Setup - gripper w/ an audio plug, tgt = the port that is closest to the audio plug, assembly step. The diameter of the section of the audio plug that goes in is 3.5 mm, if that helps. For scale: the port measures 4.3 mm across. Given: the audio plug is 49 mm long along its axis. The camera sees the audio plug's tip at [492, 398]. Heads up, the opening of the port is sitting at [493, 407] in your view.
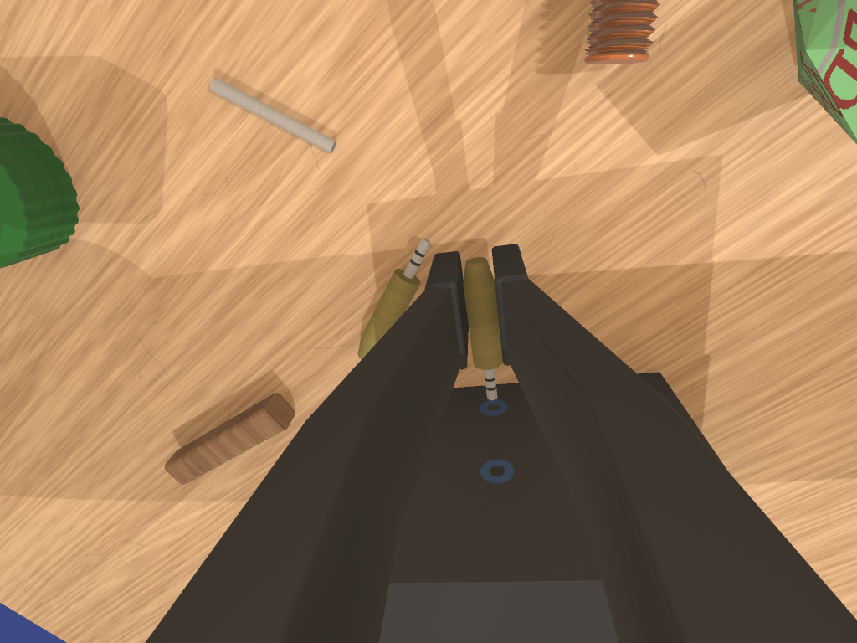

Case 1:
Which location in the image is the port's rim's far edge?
[493, 403]
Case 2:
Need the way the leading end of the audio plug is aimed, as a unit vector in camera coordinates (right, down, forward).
[0.15, 0.90, 0.40]
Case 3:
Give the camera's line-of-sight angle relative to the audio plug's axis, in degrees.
56
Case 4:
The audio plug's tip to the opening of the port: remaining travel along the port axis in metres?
0.0036 m
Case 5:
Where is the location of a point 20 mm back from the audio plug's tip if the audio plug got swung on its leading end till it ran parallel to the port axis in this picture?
[486, 346]
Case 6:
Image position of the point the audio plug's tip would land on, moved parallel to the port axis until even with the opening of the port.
[493, 407]
